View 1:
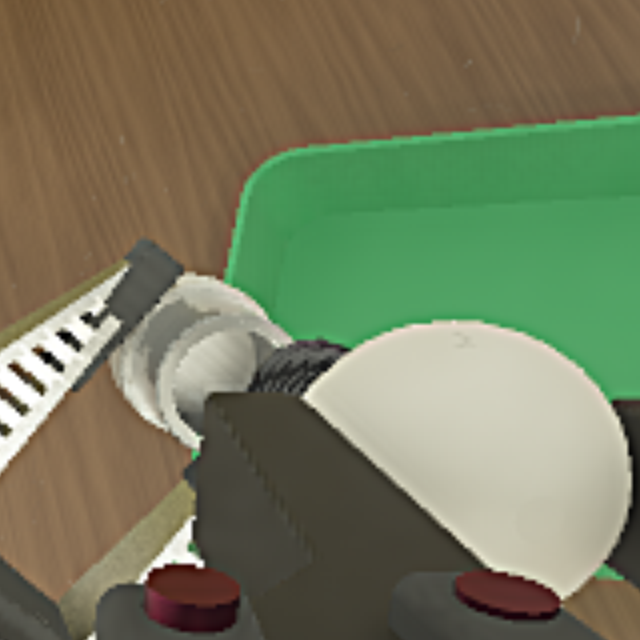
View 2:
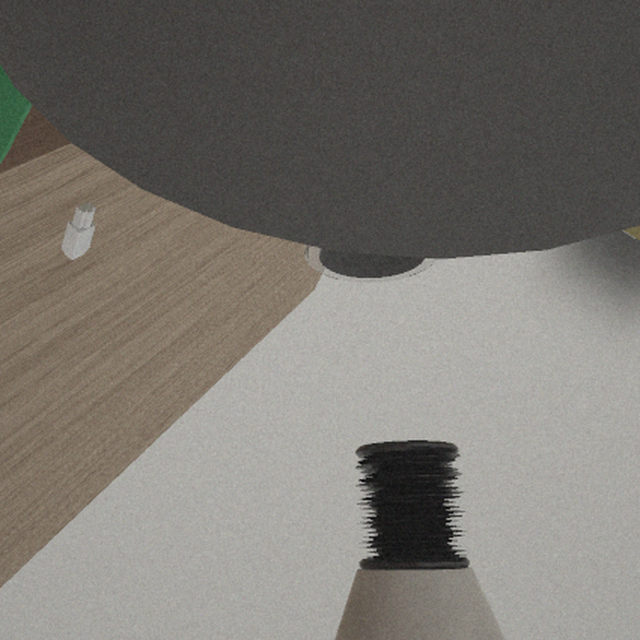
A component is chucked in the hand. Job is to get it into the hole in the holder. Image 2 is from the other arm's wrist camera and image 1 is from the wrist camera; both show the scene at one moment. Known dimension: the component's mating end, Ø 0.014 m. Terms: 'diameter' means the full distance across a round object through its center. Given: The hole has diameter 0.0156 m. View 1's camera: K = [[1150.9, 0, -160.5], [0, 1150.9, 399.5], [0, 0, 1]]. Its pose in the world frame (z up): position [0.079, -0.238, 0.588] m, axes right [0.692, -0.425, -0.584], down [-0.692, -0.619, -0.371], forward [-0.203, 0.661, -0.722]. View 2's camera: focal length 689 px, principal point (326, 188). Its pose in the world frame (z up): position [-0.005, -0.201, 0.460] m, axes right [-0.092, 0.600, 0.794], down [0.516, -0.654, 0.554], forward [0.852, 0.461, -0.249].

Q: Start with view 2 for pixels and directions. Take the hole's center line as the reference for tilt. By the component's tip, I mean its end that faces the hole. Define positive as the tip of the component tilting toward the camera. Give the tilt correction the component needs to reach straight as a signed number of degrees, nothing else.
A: -4
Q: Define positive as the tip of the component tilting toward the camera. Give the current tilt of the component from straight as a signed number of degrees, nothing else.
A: 4
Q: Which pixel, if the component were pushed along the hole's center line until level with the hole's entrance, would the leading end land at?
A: (394, 267)
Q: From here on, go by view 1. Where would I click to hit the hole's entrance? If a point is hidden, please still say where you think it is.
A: (231, 386)
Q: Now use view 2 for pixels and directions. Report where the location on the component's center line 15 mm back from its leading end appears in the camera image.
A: (415, 577)
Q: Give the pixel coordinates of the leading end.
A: (406, 447)
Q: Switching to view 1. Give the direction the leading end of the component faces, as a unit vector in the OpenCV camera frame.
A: [-0.02, -0.21, 0.98]
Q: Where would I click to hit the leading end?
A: (304, 399)
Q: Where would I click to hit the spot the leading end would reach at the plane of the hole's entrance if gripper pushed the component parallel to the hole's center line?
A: (232, 348)
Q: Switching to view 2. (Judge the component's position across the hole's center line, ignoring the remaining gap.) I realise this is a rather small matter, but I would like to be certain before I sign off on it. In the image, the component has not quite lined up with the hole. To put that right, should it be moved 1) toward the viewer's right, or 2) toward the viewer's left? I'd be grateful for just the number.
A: 2
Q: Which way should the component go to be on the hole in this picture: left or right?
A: left
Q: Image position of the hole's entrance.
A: (372, 256)
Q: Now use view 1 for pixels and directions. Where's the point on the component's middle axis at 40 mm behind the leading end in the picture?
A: (516, 508)
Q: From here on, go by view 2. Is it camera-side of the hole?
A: No.
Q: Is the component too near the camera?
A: No
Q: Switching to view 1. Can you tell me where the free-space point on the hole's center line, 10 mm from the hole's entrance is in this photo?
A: (255, 406)
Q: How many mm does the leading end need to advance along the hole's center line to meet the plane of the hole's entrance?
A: 25.8 mm
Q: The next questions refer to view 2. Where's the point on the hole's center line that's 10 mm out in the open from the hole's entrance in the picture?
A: (376, 322)
